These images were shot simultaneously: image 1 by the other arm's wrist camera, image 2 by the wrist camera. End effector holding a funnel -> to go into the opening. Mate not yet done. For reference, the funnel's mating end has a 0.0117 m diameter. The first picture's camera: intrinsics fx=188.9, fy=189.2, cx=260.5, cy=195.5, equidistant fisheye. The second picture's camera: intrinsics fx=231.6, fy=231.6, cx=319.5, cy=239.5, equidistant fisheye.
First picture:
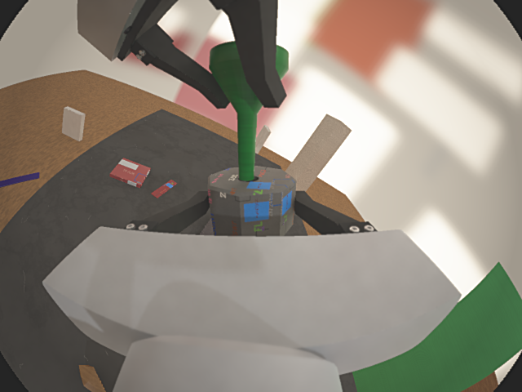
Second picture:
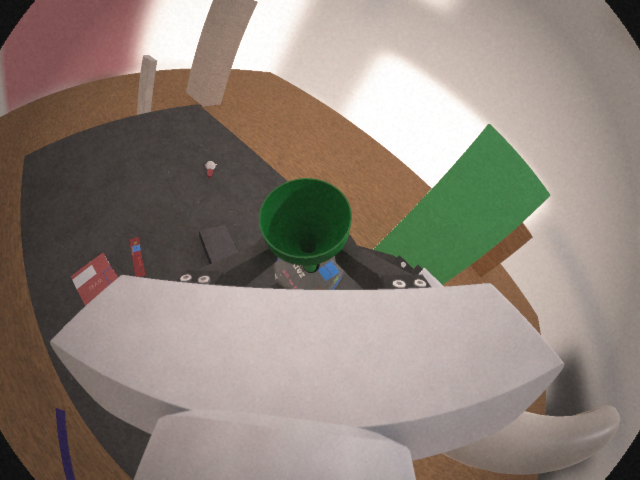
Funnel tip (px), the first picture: (246, 178)
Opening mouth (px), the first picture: (248, 178)
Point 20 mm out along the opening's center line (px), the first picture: (248, 146)
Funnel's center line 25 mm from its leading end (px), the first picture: (246, 137)
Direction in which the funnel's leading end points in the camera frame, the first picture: [-0.03, 0.90, 0.43]
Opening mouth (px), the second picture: (311, 265)
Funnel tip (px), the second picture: (310, 266)
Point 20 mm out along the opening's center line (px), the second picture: (309, 255)
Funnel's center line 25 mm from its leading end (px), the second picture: (308, 254)
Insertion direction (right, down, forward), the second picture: [0.04, 0.43, 0.90]
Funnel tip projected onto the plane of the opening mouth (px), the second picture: (310, 266)
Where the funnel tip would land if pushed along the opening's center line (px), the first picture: (246, 178)
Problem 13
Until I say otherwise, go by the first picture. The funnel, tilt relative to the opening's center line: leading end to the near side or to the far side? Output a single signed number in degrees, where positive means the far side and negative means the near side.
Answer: +2
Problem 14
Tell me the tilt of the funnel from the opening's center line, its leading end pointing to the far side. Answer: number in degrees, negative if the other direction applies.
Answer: +2
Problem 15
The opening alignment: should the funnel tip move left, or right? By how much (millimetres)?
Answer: 1.5 mm right
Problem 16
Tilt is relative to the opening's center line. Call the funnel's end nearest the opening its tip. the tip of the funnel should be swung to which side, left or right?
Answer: right
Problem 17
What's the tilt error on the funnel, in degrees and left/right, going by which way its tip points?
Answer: 2° left
